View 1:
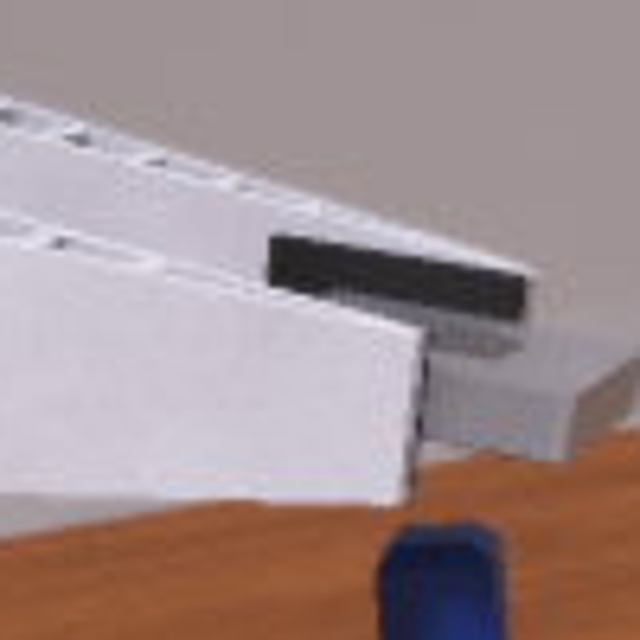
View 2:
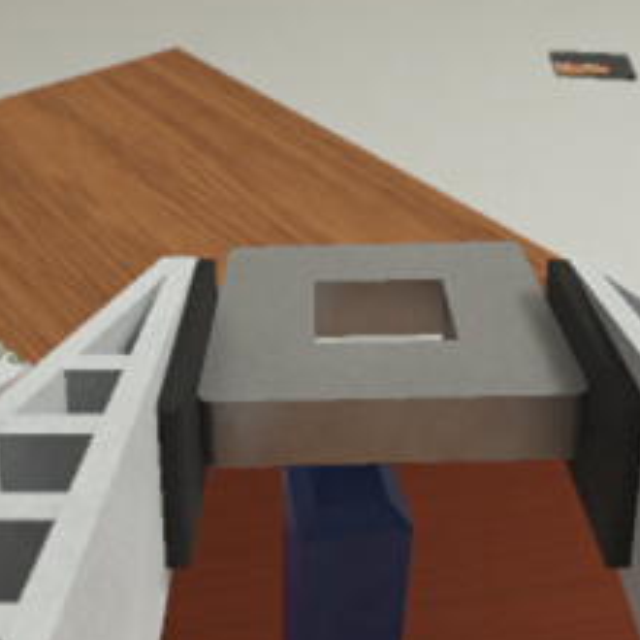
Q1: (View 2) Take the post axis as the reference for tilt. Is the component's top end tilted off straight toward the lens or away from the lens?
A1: Away from the lens, 12 degrees.
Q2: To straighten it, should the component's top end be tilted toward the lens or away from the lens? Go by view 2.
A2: Toward the lens, 12 degrees.
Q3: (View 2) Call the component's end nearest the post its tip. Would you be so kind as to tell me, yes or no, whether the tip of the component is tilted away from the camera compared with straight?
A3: No
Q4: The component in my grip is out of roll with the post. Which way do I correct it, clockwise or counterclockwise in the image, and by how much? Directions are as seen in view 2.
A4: Counterclockwise, by 10°.
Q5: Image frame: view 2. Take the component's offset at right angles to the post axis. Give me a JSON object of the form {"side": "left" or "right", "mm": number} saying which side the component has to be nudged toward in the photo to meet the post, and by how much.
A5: {"side": "left", "mm": 2.8}
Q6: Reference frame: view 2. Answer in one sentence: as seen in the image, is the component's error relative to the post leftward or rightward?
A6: Its error is rightward.
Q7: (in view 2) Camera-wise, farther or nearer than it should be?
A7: Farther
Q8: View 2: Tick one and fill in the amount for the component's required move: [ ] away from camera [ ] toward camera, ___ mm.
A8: Toward camera, 2.1 mm
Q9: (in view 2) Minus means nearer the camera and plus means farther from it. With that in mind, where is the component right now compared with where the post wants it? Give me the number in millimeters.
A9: +2.1 mm
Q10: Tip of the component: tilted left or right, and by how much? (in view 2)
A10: Right by 4°
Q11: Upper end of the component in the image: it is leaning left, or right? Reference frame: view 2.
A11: left
